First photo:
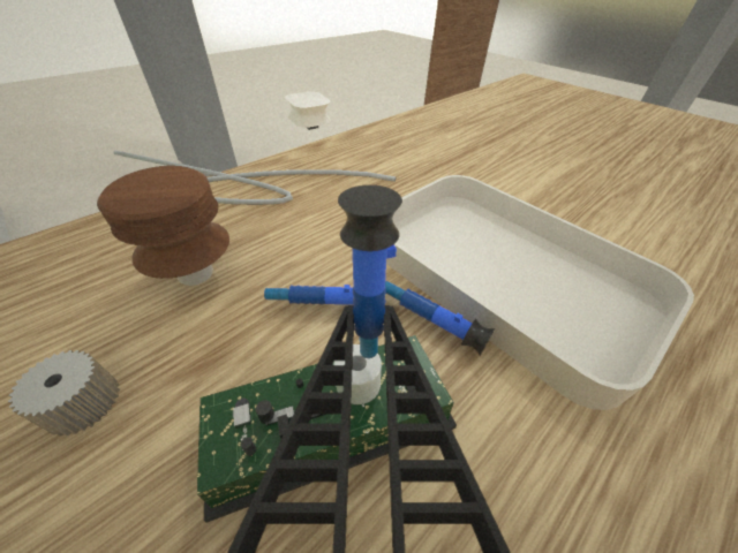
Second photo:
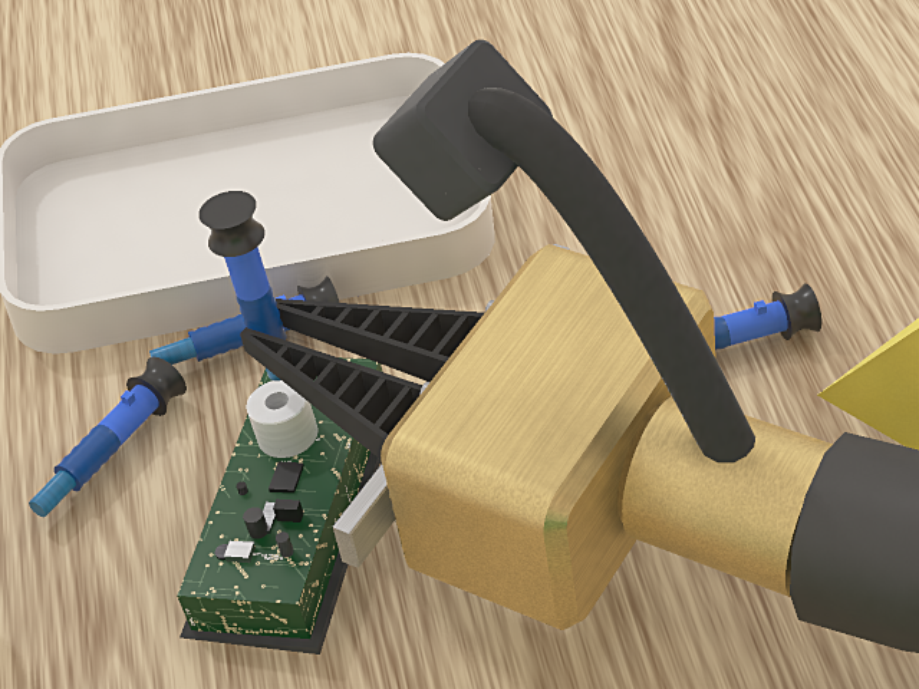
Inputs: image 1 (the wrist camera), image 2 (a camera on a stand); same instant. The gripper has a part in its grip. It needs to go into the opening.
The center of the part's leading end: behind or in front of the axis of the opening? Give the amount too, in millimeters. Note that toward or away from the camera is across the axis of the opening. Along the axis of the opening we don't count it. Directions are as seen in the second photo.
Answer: behind, 3 mm
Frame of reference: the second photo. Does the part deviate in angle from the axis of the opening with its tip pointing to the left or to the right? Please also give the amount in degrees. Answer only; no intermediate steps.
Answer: 0 degrees
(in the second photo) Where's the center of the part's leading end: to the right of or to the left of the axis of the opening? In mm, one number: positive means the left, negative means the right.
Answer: -3
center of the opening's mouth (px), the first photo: (357, 363)
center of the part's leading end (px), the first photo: (368, 351)
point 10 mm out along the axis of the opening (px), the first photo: (357, 347)
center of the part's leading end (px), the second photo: (279, 373)
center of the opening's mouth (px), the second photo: (276, 400)
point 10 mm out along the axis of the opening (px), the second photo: (269, 377)
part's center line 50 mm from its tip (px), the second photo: (239, 248)
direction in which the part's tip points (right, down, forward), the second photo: [0.16, 0.72, 0.68]
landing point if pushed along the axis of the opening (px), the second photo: (285, 391)
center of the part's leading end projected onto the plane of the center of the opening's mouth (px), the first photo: (368, 363)
